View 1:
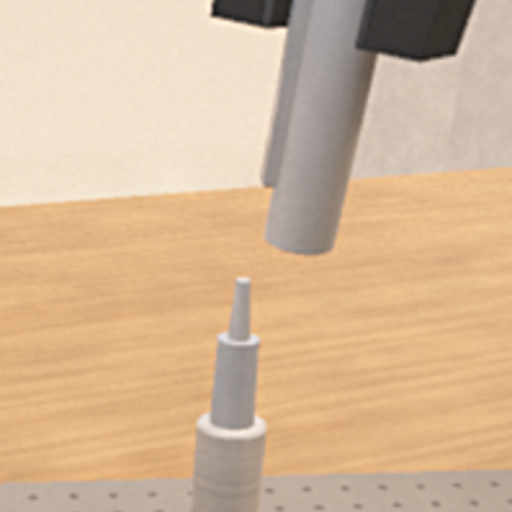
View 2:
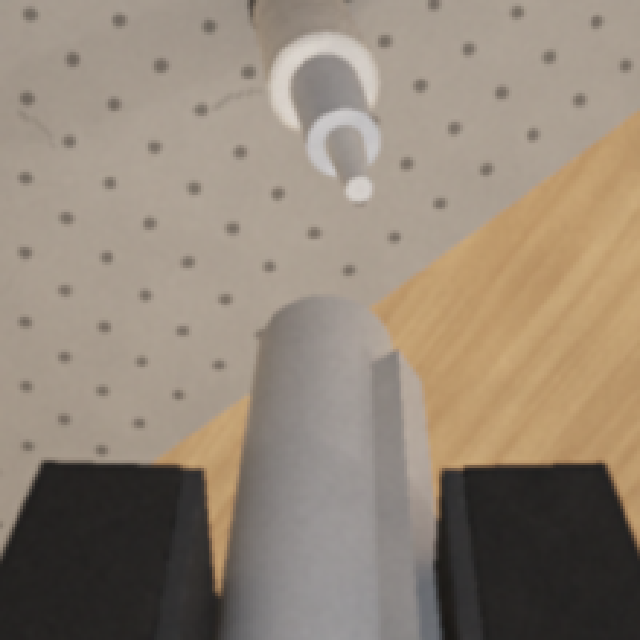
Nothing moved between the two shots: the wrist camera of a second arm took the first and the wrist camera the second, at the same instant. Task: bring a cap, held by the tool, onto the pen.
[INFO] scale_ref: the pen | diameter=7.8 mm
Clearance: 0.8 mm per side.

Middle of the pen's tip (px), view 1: (243, 279)
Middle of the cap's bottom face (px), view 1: (298, 241)
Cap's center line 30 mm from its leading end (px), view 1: (336, 63)
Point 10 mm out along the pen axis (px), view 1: (248, 218)
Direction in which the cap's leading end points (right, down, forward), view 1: [-0.09, 0.84, 0.54]
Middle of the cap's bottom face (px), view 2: (325, 353)
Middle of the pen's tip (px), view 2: (359, 189)
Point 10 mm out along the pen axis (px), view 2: (378, 244)
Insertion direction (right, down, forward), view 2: [-0.14, -0.44, 0.89]
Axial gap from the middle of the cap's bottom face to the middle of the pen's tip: 4.0 mm
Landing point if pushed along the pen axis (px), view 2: (319, 329)
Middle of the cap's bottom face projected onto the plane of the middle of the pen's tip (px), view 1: (296, 264)
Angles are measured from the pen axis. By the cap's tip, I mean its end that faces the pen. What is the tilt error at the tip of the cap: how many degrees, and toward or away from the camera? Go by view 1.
8° away from the camera
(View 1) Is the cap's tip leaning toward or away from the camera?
It's leaning away from the camera.
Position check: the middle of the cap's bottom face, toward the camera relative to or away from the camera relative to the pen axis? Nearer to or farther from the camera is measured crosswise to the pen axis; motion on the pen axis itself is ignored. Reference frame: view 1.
Away
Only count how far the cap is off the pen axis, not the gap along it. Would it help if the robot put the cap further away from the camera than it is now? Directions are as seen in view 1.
No
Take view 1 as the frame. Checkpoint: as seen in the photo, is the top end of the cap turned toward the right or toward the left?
right
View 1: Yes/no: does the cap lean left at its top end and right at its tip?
no
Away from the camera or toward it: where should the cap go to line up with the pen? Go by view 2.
Toward it
